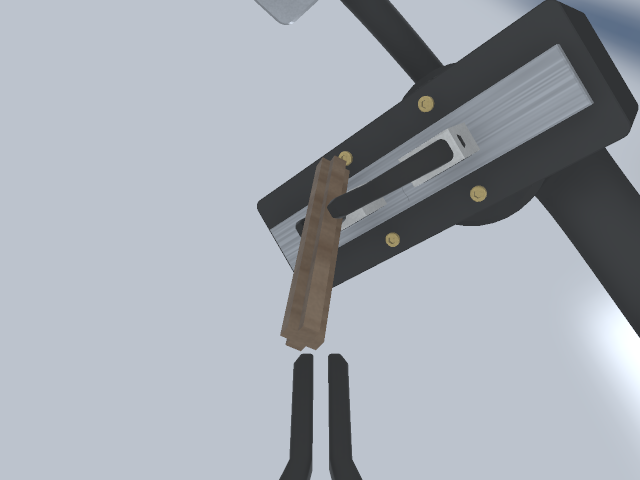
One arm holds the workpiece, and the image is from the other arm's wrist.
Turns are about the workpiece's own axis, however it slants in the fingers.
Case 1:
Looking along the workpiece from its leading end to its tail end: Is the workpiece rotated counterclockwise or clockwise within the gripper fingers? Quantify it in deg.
18° counterclockwise
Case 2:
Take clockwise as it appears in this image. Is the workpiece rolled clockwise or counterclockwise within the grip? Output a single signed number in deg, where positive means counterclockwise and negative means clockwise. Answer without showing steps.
18
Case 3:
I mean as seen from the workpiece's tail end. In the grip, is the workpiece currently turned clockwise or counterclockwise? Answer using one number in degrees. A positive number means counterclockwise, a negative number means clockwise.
-18
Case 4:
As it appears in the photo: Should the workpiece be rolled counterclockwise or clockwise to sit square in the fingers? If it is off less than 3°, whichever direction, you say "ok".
clockwise
